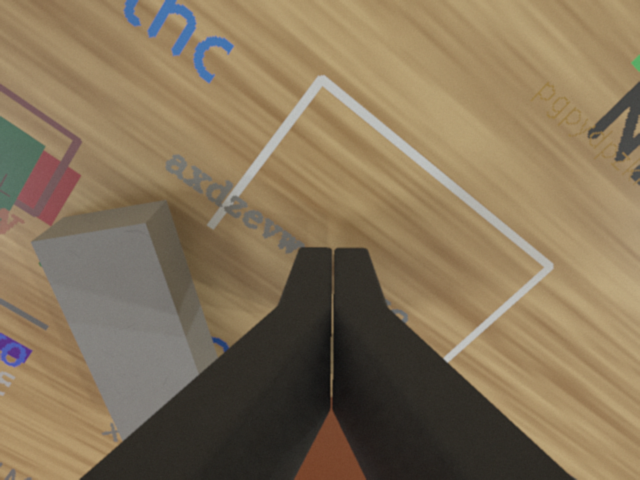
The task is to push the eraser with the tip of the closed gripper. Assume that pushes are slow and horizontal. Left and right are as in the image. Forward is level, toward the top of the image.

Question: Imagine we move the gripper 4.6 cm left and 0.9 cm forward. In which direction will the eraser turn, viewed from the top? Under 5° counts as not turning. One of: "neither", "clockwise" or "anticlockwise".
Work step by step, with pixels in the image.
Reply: The push goes from (332, 297) to (99, 252).
In the image, it goes mostly left.
The center of mass is at (147, 338). Projected to the push's height, it's at (145, 342).
The push's line passes above the center of mass.
Pushing left, above the center of mass, turns it counterclockwise.
Answer: anticlockwise
